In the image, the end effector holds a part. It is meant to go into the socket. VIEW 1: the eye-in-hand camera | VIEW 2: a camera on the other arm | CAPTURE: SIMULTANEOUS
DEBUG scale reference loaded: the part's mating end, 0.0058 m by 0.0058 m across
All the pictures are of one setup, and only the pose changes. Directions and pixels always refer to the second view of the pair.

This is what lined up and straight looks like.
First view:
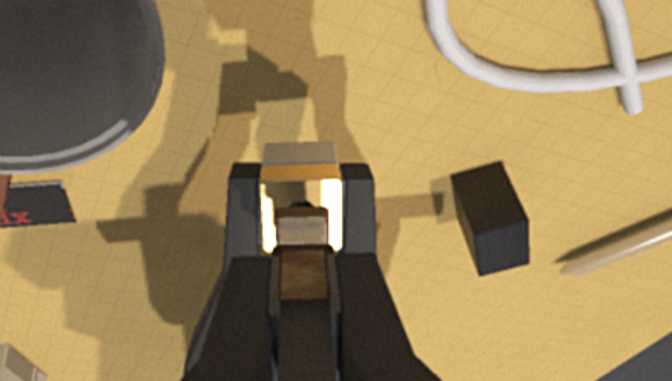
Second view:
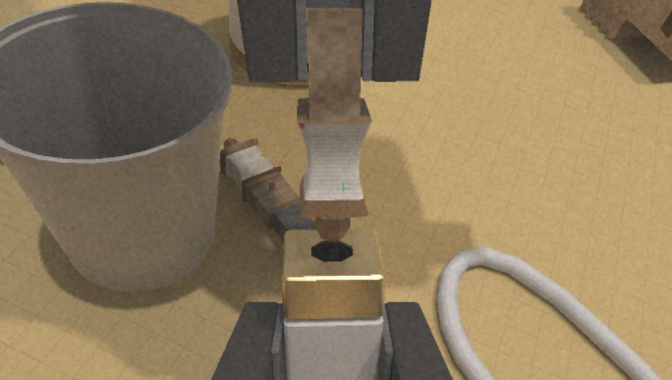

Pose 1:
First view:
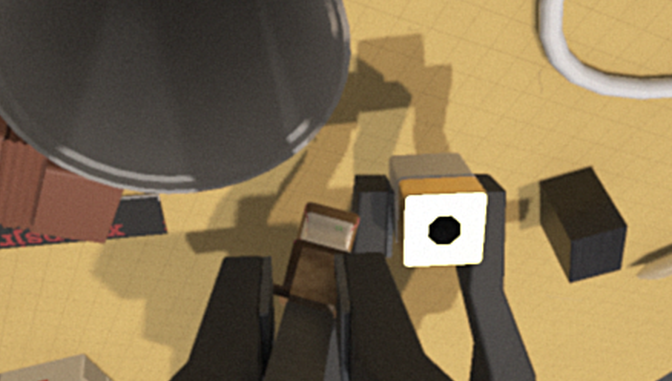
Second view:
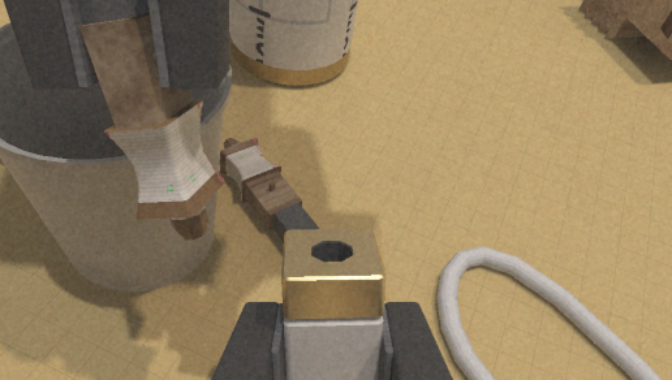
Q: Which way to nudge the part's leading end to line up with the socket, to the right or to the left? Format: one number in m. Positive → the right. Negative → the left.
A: 0.0234
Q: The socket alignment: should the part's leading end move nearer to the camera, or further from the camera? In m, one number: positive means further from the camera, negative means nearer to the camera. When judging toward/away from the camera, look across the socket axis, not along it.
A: -0.0062
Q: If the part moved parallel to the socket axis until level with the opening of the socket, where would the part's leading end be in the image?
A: [195, 242]
